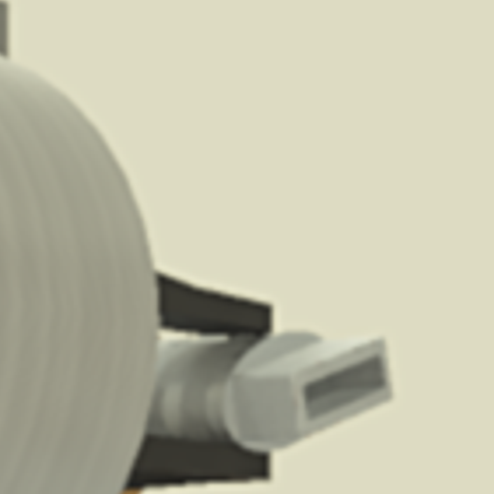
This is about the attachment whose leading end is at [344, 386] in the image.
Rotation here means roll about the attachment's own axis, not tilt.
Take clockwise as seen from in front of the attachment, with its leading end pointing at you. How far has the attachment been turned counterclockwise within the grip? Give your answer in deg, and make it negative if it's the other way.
16
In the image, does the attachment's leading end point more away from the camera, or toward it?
toward
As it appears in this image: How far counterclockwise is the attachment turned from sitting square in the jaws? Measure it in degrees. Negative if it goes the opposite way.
16
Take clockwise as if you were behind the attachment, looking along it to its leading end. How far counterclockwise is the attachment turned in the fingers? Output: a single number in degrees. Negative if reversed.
-16
